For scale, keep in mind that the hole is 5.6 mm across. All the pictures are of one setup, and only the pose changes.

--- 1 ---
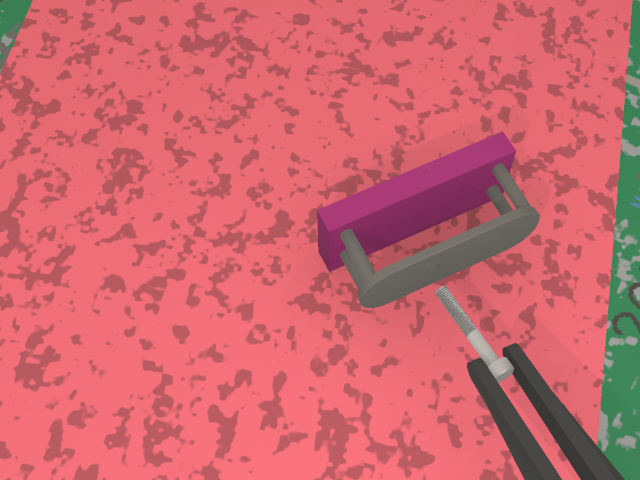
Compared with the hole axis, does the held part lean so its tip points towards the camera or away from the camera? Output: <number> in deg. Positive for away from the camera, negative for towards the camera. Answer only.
1
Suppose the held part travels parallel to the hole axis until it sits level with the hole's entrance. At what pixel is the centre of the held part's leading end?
[429, 270]
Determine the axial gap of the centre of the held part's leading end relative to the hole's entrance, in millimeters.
8.6

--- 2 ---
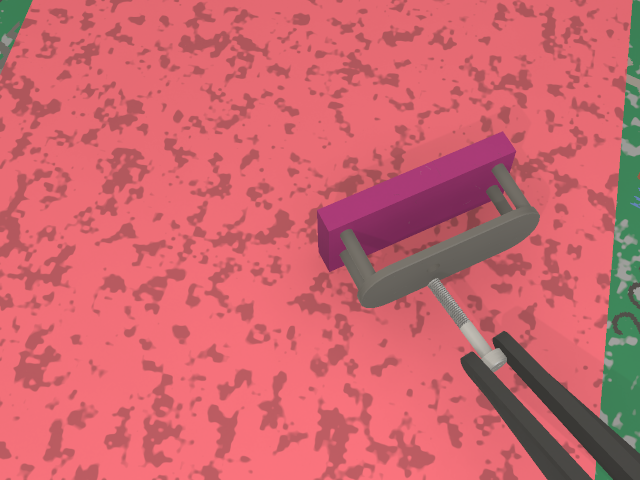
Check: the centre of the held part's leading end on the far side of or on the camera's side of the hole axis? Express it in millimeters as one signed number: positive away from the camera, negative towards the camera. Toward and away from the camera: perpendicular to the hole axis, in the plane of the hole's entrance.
1.9
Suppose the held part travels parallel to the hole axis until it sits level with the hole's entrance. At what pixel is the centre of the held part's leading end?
[427, 273]
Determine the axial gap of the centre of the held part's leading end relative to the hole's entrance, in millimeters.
3.8

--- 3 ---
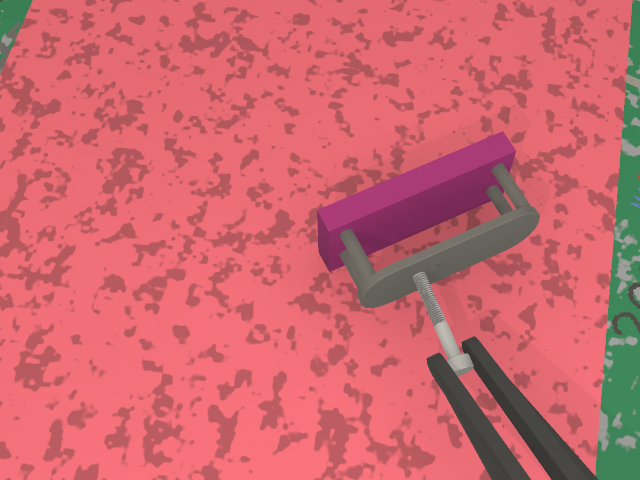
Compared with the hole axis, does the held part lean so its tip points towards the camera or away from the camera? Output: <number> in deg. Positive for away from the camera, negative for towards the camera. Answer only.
-1
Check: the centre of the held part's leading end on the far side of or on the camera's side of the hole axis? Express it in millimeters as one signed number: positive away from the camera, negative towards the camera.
-2.6
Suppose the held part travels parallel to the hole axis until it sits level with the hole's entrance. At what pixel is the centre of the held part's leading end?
[418, 274]
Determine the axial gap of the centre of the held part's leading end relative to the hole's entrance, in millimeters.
0.4

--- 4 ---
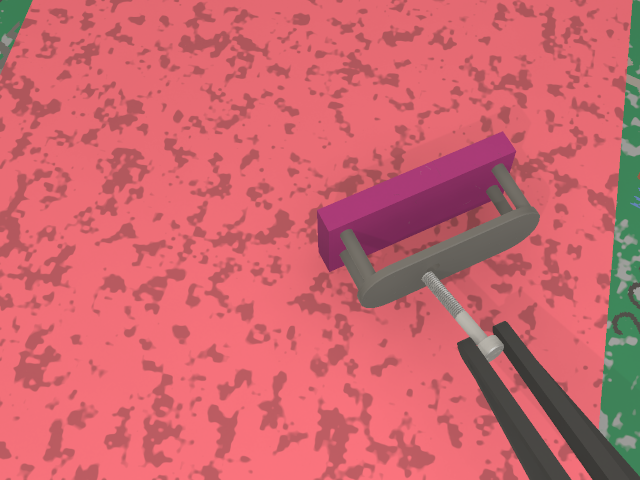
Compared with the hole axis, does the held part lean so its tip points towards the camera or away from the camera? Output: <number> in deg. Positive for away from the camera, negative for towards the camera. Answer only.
4
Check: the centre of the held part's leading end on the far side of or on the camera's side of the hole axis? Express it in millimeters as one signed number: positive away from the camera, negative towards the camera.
0.2
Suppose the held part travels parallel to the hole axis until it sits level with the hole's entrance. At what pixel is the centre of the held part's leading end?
[425, 273]
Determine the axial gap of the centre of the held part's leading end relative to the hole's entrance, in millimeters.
1.2

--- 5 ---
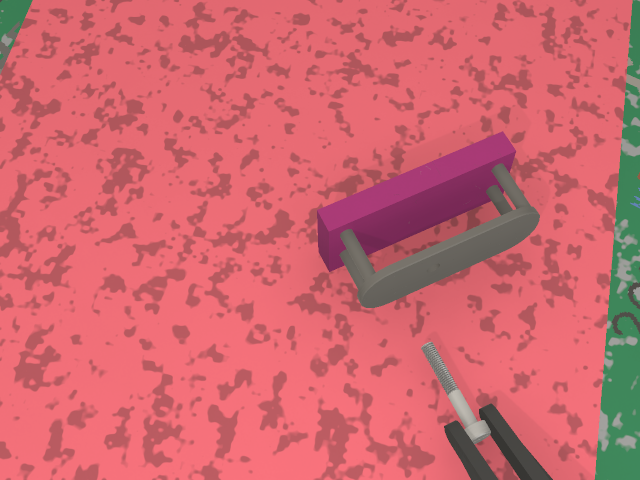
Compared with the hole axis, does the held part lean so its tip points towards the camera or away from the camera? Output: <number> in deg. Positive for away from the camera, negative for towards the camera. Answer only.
0
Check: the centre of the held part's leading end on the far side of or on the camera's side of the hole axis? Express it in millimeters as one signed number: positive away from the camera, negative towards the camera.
9.1
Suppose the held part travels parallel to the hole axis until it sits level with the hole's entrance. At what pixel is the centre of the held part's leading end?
[399, 297]
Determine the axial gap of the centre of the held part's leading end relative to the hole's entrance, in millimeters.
21.0

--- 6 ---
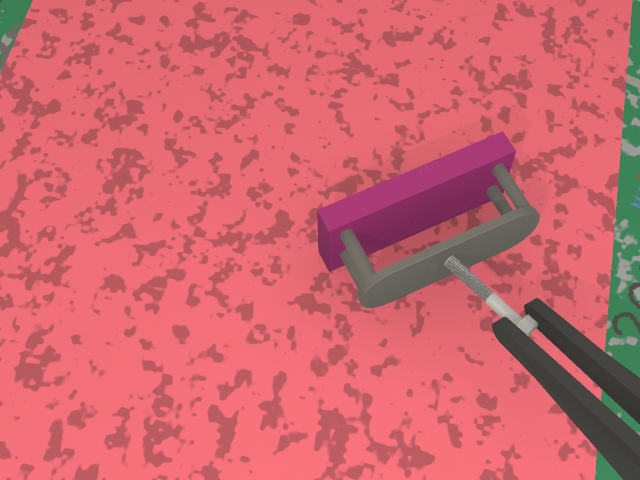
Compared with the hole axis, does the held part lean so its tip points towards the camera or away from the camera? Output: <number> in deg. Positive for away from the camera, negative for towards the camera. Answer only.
-7
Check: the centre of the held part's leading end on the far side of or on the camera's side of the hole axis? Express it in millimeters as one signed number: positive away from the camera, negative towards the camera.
-2.9
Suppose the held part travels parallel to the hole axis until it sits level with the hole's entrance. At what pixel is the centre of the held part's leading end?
[446, 257]
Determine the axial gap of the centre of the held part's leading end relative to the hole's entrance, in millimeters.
1.3

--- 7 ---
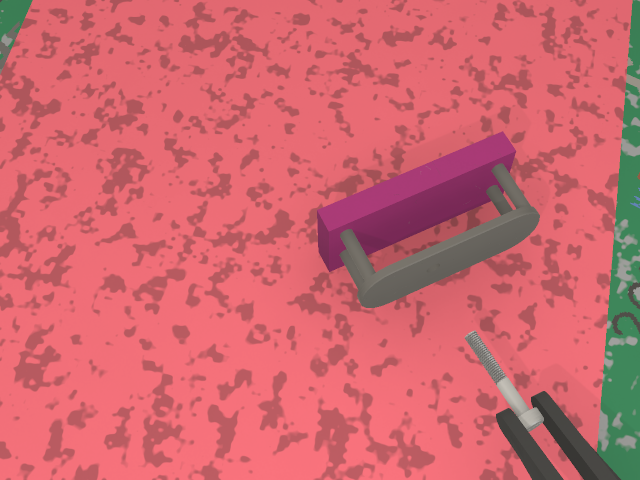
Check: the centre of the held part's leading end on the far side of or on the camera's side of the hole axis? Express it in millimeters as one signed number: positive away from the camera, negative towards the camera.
2.3
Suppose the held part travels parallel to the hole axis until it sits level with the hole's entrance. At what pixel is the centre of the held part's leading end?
[432, 271]
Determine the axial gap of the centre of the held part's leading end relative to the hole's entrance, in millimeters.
27.4

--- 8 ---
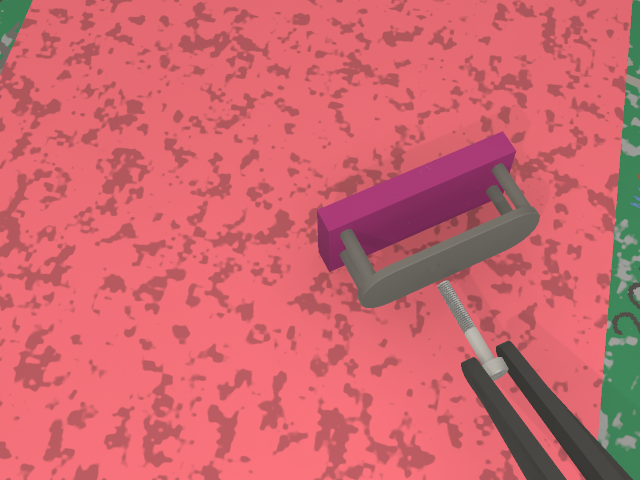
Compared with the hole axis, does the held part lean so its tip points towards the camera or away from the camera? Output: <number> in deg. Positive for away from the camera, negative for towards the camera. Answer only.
0
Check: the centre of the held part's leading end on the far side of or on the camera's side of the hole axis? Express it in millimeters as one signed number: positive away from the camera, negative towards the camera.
0.0
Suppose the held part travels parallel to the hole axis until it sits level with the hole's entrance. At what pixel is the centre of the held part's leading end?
[433, 268]
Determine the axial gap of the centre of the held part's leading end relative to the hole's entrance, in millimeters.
7.0
